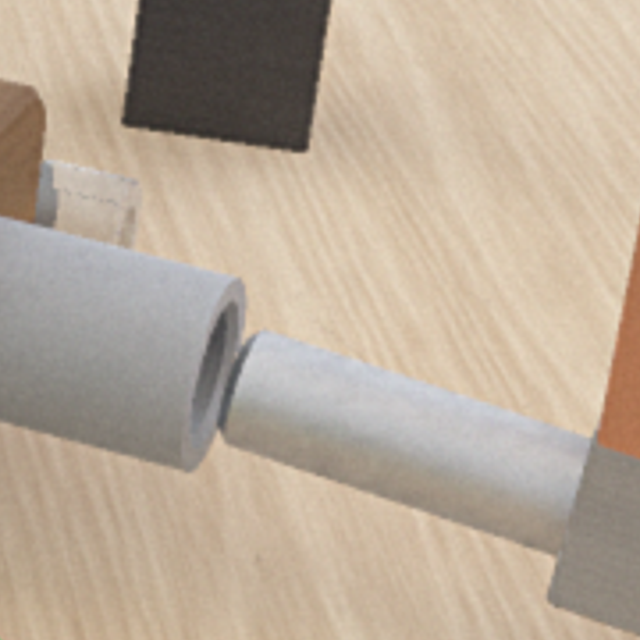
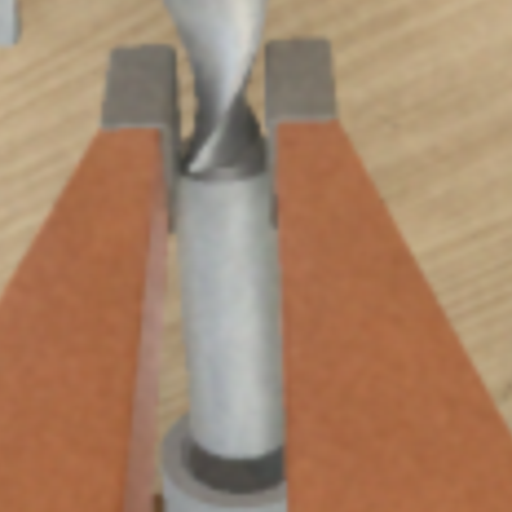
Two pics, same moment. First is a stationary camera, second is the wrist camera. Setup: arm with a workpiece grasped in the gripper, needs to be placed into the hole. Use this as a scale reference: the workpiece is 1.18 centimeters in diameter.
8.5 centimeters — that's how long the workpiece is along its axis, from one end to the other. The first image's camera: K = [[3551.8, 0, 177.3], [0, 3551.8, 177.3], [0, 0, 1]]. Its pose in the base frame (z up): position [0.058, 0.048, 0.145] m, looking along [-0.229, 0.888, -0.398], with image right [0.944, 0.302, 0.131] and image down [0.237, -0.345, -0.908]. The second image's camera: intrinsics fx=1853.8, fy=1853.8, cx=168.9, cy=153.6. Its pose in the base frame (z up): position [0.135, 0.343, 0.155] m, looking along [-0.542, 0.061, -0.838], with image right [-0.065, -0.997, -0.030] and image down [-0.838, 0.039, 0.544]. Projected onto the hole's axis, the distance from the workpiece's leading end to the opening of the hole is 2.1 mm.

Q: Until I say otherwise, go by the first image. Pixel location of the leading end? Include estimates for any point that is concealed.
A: x=234, y=383

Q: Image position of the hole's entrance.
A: x=214, y=375

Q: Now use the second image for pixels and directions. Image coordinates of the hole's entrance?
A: x=243, y=449

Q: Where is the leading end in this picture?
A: x=242, y=434

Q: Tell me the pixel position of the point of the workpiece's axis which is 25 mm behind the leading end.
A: x=230, y=252

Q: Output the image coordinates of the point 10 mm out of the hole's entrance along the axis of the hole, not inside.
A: x=239, y=384

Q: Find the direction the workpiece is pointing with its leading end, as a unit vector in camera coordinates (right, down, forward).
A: [0.07, 0.88, 0.47]

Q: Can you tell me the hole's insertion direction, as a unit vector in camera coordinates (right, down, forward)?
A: [0.07, 0.84, 0.54]

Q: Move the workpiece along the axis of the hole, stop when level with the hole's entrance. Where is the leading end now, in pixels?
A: x=242, y=447

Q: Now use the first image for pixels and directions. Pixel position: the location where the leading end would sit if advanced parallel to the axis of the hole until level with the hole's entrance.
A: x=214, y=377

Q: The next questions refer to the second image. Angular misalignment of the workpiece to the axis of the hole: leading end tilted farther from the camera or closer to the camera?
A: Closer

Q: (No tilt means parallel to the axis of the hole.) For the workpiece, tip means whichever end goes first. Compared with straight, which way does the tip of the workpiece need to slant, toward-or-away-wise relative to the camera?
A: Away from the camera

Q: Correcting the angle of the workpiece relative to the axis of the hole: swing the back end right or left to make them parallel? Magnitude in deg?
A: 0°
